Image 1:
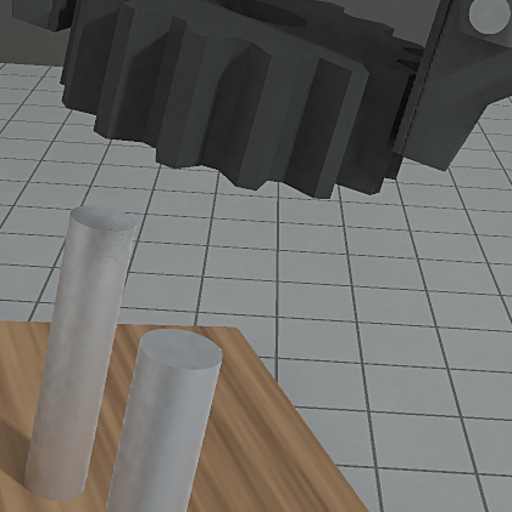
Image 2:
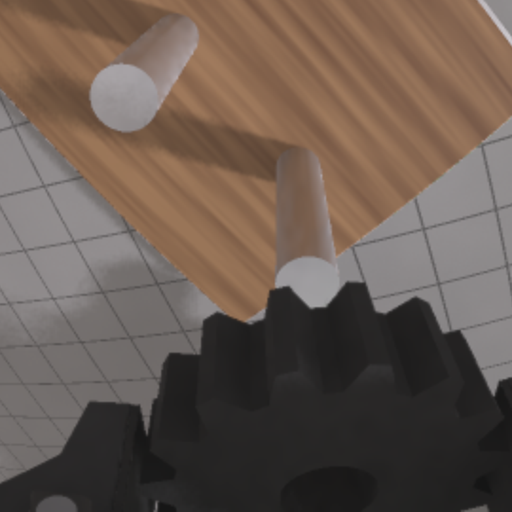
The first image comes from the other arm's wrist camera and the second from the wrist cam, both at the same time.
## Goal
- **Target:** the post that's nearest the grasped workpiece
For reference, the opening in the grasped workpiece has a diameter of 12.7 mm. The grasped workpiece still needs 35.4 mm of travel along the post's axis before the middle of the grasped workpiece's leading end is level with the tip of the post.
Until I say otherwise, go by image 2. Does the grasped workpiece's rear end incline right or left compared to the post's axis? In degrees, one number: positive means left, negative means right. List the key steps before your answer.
Leading end at (317, 410)
10 mm back along its center line: (324, 460)
If it were straight, that would be at (320, 459)
The difference has a component of 3.9 px right
At about 7.48 px/mm, that's 3.9 / 7.48 = 0.5 mm
Its rear end leans asin(0.5 / 10) = 3° that way, so its leading end points left
=> -3

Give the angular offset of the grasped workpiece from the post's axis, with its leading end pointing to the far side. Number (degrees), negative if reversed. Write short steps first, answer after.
If it were straight, the grasped workpiece would be seen about 45° from end-on
It's seen about 47° from end-on
Its rear end leans 47 - 45 = 2° to the far side, so its leading end points to the near side
=> -2

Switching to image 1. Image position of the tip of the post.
(181, 348)

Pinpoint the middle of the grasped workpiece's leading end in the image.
(231, 124)

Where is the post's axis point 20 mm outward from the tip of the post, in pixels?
(208, 225)

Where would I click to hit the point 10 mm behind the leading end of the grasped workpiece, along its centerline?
(249, 55)

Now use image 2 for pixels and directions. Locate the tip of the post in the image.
(307, 283)

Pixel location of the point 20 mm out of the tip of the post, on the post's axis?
(312, 347)

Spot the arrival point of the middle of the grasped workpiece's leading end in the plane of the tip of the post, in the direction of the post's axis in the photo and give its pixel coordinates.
(307, 283)

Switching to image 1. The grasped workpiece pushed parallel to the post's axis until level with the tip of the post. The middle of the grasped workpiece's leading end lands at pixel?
(181, 348)
